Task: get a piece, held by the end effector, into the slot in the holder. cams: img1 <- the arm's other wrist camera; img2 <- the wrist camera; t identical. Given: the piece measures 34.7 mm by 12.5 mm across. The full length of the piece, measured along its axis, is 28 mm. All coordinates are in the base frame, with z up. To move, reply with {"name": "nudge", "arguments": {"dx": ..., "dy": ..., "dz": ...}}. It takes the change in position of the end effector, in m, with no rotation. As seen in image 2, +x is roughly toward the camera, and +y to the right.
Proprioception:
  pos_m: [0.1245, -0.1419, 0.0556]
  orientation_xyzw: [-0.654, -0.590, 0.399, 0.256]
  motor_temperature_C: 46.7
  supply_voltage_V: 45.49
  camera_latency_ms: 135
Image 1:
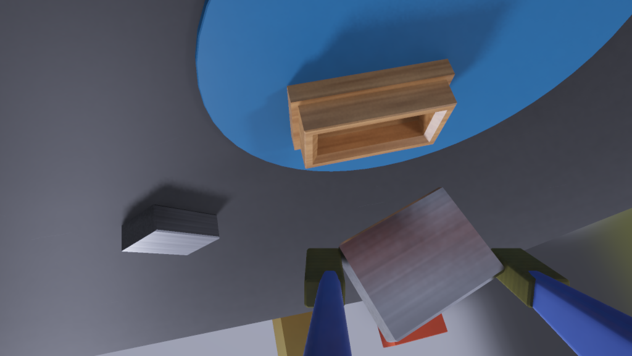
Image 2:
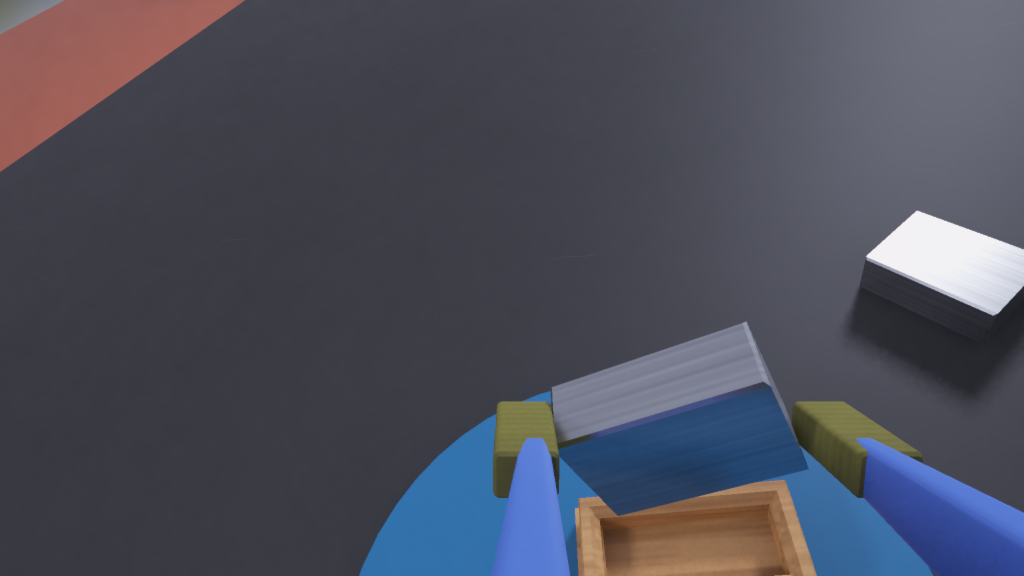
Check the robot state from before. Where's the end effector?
[0.1245, -0.1419, 0.0556]
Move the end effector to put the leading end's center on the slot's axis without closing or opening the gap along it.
{"name": "nudge", "arguments": {"dx": 0.0032, "dy": -0.0037, "dz": 0.0000}}
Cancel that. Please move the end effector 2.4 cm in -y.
{"name": "nudge", "arguments": {"dx": 0.0000, "dy": -0.0240, "dz": 0.0000}}
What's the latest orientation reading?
[-0.654, -0.590, 0.399, 0.256]
